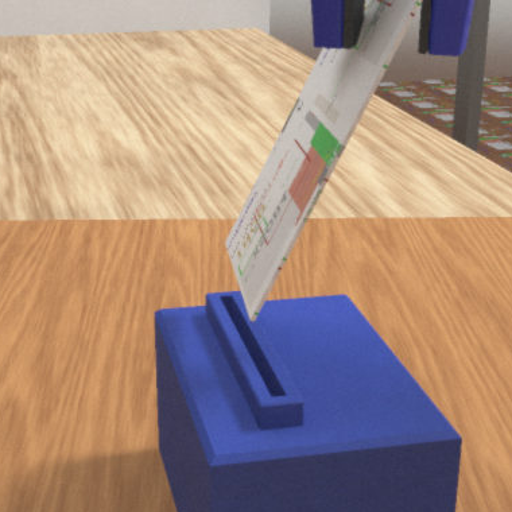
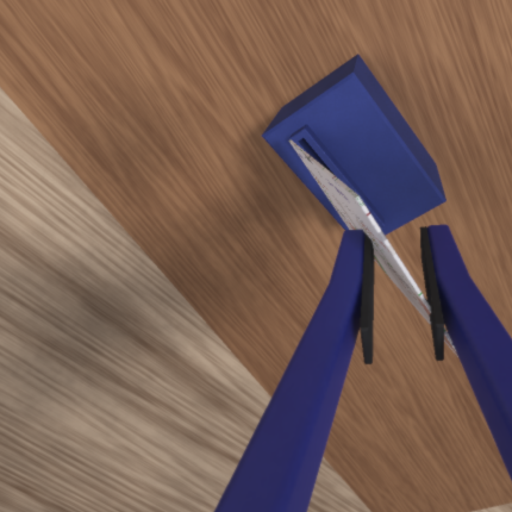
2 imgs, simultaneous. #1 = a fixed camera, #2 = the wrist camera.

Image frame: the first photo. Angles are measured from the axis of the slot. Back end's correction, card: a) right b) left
b
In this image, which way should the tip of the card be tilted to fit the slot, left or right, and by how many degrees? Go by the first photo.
Right, 26 degrees
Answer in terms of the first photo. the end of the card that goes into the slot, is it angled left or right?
left
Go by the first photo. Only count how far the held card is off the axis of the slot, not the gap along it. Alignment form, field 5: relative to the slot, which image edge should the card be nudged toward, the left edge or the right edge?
Right edge
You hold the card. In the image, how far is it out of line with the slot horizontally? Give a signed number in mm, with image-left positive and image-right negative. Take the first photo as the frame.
+2.7 mm
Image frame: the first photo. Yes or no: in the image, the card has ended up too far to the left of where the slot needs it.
Yes
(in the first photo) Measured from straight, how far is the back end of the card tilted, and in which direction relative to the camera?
5°, away from the camera
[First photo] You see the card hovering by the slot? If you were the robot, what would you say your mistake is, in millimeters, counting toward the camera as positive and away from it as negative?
-6.0 mm
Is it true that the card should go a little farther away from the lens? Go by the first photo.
No
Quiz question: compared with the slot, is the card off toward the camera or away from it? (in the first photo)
Away from it
